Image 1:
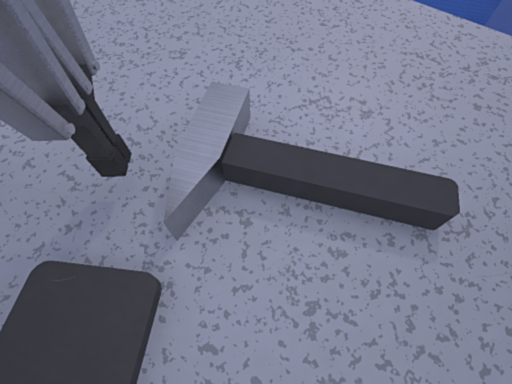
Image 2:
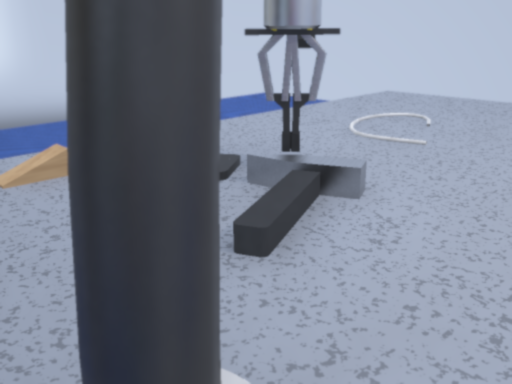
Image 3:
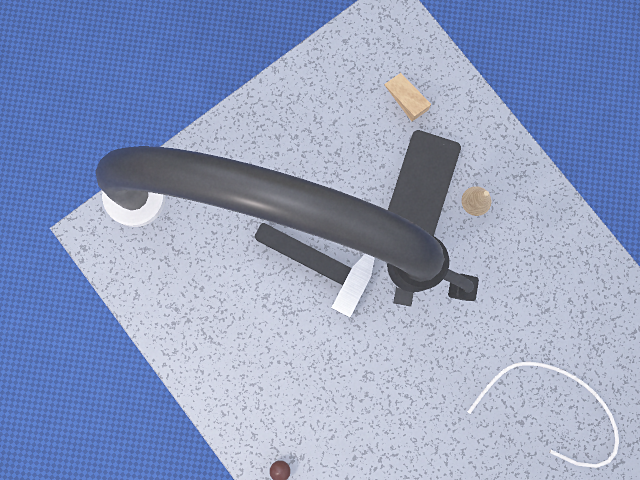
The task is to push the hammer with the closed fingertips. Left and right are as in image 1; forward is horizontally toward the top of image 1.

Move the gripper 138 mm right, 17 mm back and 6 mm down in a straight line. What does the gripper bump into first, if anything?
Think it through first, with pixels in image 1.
Path of the gripper's tip: (117, 164) to (332, 191)
Height above the table: 25 mm to 19 mm
After 31 mm, a finger hits the hammer at (172, 175).
Answer: The hammer
